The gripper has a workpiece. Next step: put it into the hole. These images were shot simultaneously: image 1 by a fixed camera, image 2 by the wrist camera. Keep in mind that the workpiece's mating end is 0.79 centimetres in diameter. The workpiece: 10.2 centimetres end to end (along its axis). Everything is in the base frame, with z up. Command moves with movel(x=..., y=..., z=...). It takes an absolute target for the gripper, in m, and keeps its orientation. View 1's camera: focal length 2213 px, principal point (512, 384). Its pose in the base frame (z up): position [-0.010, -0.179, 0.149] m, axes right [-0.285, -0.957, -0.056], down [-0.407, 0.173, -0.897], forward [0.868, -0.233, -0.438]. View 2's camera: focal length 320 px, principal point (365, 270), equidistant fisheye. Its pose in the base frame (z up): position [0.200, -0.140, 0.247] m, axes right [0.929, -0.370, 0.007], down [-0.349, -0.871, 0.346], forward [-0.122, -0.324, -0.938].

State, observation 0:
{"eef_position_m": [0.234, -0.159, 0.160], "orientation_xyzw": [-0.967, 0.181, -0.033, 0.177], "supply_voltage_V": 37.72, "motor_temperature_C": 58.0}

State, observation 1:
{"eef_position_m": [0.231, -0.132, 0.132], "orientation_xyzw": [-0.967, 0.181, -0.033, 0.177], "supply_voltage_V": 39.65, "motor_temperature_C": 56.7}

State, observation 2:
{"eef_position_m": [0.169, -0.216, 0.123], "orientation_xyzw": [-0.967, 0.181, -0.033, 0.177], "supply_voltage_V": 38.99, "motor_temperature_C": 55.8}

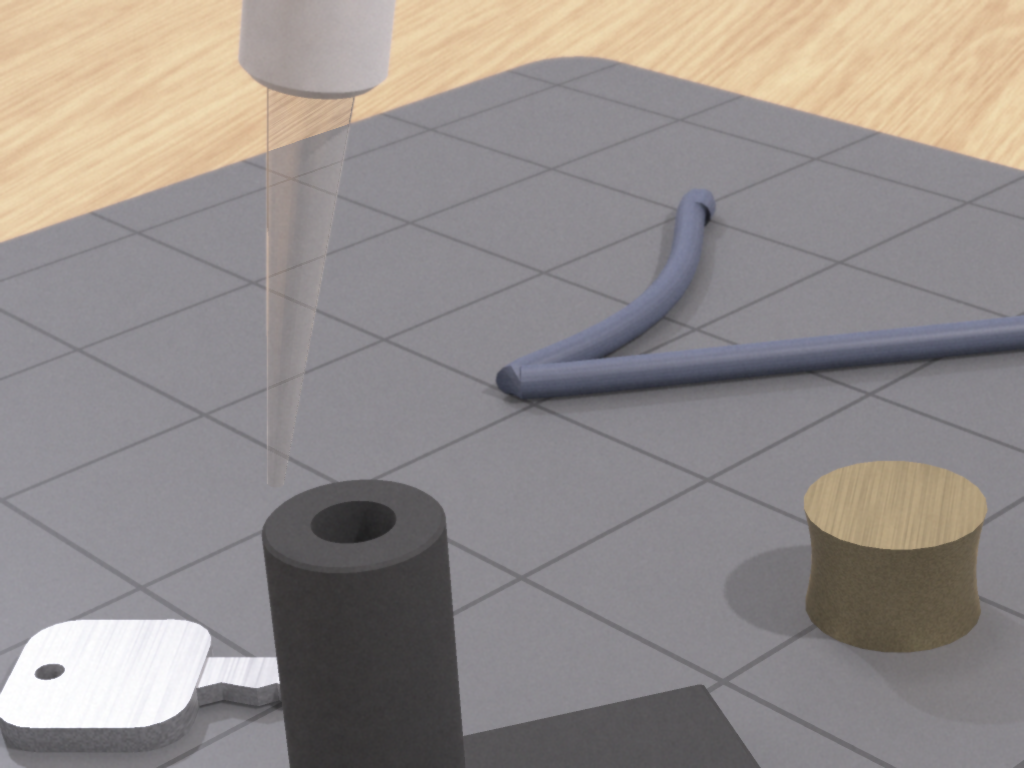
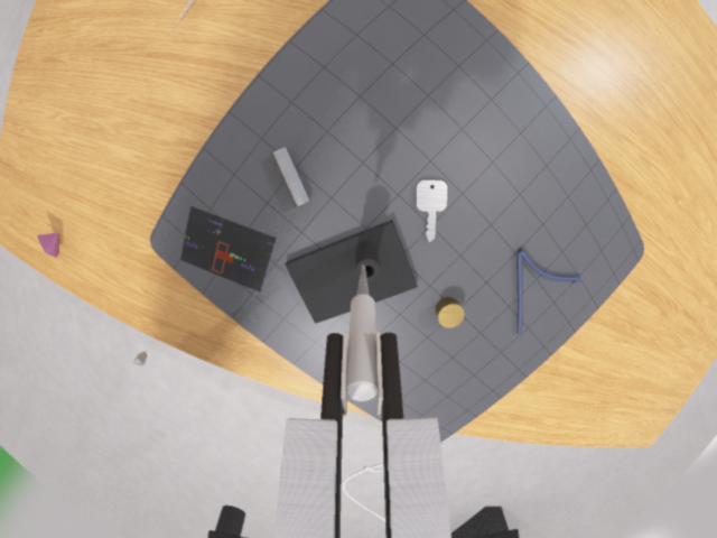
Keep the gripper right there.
movel(x=0.169, y=-0.216, z=0.123)
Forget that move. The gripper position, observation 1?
[0.231, -0.132, 0.132]
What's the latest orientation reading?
[-0.967, 0.181, -0.033, 0.177]
